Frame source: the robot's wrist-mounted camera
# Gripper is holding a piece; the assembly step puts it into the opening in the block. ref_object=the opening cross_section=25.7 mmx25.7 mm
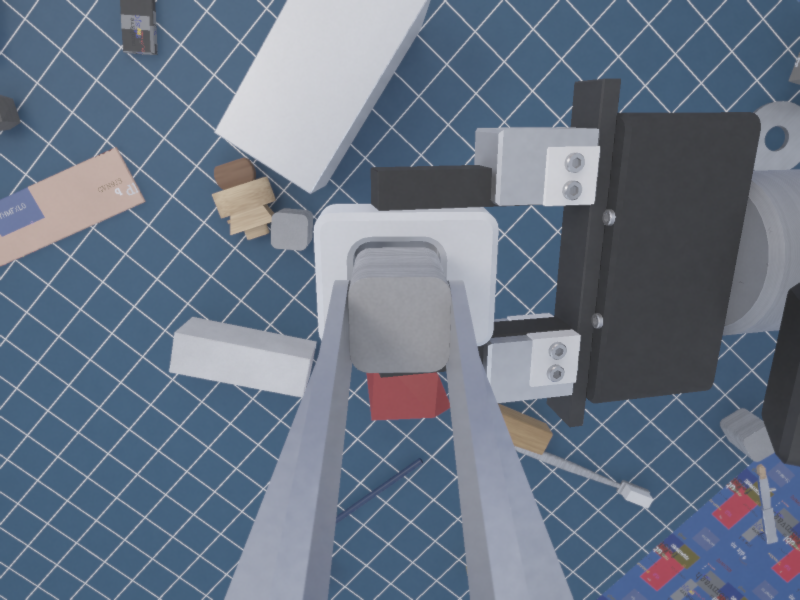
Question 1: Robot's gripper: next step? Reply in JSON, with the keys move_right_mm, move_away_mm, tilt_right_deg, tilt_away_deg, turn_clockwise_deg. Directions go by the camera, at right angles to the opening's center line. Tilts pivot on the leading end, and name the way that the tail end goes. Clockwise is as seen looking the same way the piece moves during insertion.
{"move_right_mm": 0.0, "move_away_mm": -0.1, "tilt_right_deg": 0, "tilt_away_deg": 0, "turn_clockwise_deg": 0}
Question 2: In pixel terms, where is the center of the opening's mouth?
[397, 285]
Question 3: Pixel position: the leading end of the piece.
[397, 288]
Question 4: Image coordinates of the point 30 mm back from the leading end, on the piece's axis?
[399, 324]
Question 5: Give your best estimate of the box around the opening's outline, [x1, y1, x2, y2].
[352, 242, 441, 326]
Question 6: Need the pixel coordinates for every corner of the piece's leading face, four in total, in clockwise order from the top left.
[354, 247], [439, 247], [438, 327], [356, 328]
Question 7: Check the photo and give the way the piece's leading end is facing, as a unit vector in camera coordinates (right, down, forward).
[-0.02, -0.31, 0.95]
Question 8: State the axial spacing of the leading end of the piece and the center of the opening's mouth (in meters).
0.0026 m
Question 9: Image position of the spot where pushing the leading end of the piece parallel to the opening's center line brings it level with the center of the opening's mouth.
[397, 285]
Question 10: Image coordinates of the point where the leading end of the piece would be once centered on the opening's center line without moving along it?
[397, 288]
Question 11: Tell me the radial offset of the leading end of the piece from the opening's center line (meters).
0.0001 m
